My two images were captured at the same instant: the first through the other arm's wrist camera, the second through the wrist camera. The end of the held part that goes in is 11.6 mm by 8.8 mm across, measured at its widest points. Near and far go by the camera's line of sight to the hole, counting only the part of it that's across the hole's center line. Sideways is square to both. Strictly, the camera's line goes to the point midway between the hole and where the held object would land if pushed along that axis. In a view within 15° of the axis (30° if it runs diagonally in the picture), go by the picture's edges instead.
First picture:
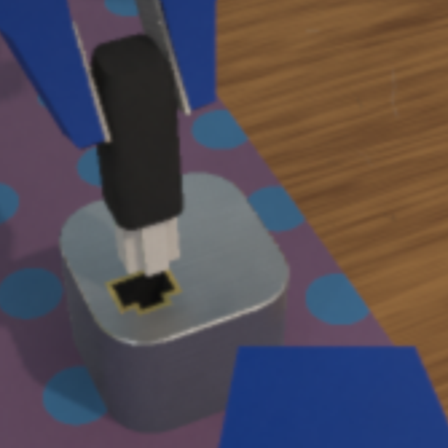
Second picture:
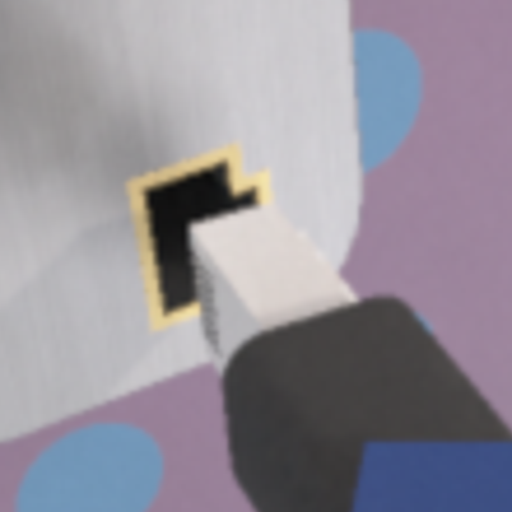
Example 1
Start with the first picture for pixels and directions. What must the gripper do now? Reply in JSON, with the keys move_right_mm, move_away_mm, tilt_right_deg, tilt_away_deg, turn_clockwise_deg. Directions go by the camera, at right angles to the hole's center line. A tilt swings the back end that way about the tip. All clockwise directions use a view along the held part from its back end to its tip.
{"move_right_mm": -1.7, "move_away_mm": -1.0, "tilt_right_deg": 2, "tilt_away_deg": -4, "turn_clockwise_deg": -1}
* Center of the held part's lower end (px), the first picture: (148, 257)
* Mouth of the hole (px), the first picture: (143, 287)
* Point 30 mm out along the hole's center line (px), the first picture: (136, 189)
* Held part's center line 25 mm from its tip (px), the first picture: (139, 166)
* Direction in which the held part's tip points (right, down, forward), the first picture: [0.01, 0.66, 0.75]
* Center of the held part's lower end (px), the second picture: (237, 276)
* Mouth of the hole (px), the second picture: (194, 239)
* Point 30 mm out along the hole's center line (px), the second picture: (386, 453)
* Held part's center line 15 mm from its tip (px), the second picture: (319, 390)
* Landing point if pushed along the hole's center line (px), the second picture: (187, 221)
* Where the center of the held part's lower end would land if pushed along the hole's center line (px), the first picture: (150, 283)
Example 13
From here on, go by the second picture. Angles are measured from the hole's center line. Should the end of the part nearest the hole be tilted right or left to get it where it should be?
left
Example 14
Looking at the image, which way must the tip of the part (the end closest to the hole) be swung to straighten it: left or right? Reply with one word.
left
